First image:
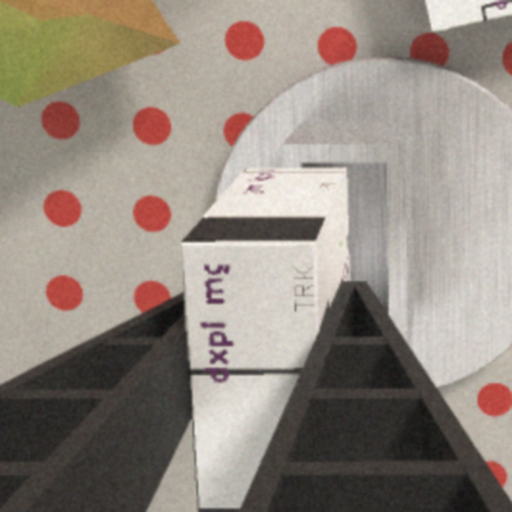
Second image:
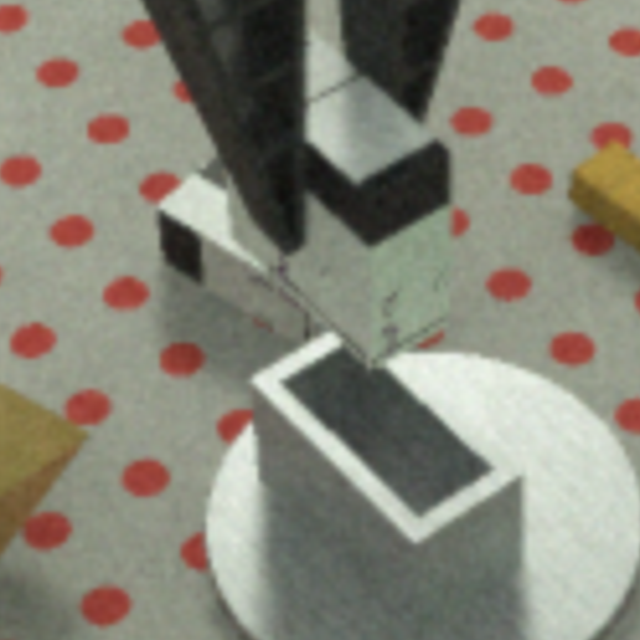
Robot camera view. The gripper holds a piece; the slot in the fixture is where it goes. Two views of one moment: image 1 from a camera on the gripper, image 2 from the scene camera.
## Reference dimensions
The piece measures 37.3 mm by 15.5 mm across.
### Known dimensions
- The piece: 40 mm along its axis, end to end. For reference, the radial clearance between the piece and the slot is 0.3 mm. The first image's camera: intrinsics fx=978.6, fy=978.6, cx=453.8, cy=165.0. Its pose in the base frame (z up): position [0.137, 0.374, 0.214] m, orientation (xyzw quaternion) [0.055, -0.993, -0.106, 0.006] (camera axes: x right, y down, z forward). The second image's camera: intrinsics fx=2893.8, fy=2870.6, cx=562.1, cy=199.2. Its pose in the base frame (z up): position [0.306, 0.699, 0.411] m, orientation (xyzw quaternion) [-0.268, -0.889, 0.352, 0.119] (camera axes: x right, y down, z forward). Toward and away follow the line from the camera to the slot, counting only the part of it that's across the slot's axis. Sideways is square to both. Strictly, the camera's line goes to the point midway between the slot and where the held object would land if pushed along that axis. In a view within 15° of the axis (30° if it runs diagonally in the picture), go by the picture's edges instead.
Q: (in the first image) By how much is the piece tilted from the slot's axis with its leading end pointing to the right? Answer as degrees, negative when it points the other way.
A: -1
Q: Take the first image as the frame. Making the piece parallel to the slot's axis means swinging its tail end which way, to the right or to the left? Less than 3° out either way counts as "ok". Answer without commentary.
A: ok
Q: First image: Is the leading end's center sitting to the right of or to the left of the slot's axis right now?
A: Left
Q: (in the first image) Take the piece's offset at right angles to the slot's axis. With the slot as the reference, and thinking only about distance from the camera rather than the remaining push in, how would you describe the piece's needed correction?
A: Further from the camera
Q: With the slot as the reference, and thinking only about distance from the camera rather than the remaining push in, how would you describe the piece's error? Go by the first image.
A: Closer to the camera than the target
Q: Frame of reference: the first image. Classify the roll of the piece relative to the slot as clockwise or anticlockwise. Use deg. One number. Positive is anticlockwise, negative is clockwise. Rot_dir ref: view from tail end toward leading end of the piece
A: 0
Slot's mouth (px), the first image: x=346, y=259
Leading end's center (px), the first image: x=300, y=282
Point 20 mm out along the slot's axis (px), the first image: x=333, y=294
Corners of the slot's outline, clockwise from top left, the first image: x=300, y=162, x=386, y=162, x=389, y=351, x=307, y=351
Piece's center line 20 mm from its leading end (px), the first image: x=280, y=330
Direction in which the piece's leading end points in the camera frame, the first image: [-0.02, -0.21, 0.98]
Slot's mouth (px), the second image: x=385, y=425
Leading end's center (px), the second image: x=338, y=281
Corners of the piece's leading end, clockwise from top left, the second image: x=229, y=237, x=306, y=195, x=449, y=326, x=371, y=373
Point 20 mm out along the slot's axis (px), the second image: x=382, y=347
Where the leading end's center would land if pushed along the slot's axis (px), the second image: x=344, y=412
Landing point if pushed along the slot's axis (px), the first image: x=327, y=225
